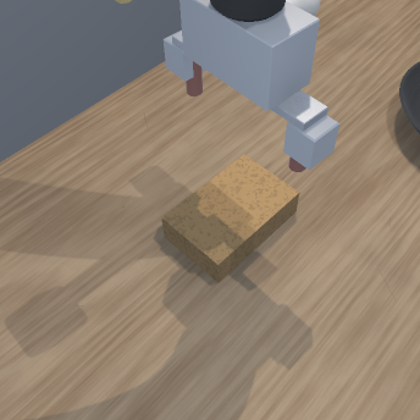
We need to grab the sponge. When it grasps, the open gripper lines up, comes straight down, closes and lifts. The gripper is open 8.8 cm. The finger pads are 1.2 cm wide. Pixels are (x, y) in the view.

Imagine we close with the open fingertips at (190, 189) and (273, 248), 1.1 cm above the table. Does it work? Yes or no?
Yes
